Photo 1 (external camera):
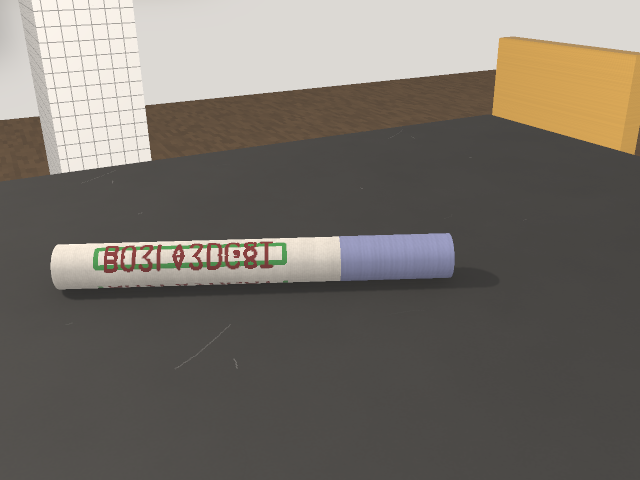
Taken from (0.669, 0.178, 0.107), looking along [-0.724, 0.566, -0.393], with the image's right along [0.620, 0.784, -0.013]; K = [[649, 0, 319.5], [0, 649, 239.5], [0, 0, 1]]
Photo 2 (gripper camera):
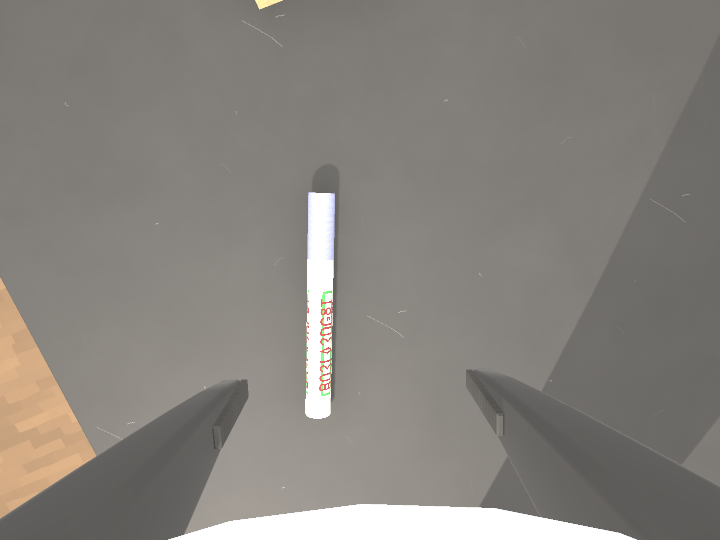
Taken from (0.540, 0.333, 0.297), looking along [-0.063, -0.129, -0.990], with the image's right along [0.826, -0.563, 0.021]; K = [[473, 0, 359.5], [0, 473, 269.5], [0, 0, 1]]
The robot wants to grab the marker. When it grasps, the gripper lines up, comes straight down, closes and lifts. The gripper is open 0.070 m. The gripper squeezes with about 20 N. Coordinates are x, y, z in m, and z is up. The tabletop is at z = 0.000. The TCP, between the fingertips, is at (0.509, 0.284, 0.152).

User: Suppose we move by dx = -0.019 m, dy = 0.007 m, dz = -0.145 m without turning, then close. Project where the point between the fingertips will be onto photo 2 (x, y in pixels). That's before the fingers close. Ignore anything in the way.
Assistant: (322, 302)

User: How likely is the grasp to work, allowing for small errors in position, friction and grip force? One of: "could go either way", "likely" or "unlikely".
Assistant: likely

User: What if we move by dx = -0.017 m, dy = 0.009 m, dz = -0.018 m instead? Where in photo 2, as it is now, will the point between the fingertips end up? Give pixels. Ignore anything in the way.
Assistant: (304, 368)

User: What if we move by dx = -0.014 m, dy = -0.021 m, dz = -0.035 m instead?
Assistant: (357, 410)
